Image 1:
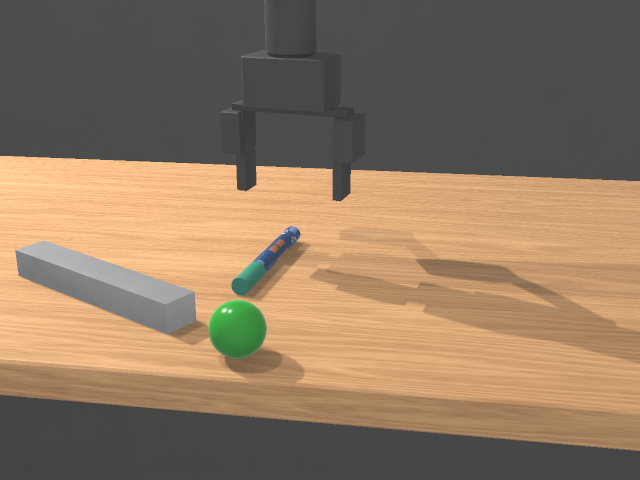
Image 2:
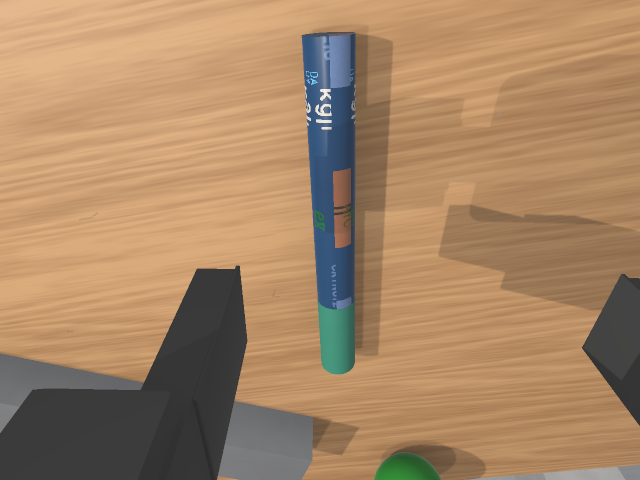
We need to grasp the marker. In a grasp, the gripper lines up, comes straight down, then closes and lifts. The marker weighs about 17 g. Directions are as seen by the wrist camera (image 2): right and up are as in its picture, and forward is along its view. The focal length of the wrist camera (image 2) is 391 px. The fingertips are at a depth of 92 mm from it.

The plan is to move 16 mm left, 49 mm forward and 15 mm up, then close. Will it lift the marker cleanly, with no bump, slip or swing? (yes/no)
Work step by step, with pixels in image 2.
Open fingertips: (225, 241) and (457, 247)
Their height above the table: 18 mm
Way in: clear.
Between the pads: nothing. They close 2 mm short of it.
Answer: no
